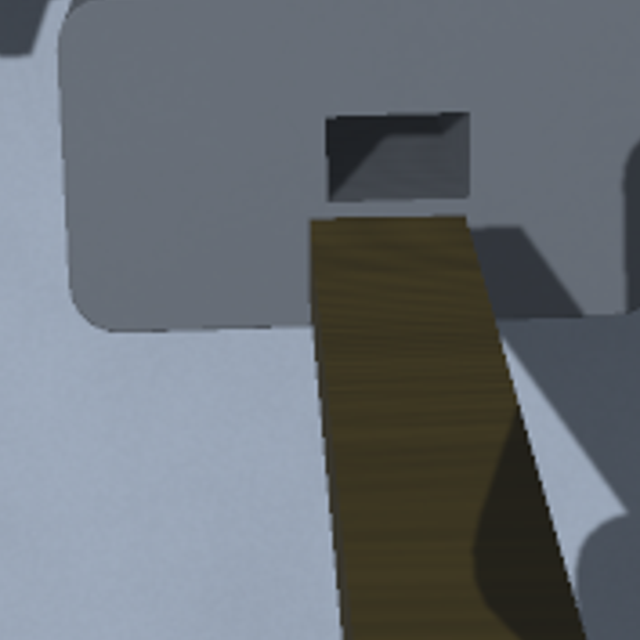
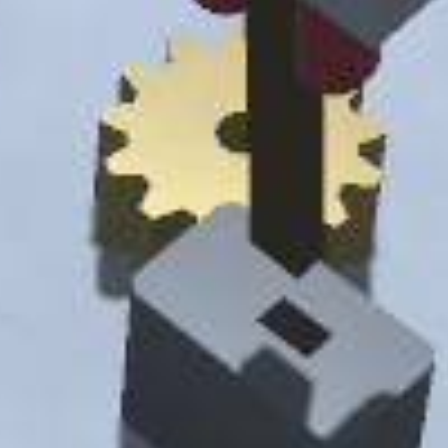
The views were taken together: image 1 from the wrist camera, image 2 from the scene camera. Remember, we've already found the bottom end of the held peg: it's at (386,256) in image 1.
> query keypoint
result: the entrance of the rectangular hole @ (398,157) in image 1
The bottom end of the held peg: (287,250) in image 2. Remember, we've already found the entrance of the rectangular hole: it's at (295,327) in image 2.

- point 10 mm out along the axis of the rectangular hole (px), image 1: (410,195)
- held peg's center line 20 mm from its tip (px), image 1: (414,406)
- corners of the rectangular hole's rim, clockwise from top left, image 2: (255,319), (283,296), (334,335), (306,359)
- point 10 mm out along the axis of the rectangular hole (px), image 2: (300,289)
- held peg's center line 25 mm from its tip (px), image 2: (286,161)
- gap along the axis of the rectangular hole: 19 mm
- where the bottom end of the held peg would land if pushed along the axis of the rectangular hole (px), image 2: (277,323)
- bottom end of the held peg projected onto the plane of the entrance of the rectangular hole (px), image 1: (366,176)
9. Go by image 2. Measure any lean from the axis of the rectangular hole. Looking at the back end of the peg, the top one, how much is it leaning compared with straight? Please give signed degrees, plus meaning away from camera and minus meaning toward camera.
-6°
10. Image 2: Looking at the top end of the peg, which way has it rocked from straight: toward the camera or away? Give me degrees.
Toward the camera, 6°
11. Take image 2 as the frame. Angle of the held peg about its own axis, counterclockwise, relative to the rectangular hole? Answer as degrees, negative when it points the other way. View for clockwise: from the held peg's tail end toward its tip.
-1
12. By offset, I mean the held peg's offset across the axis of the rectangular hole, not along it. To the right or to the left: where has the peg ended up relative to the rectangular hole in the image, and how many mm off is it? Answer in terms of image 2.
To the left, 3 mm
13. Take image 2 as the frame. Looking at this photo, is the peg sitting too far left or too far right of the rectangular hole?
It's sitting too far left.
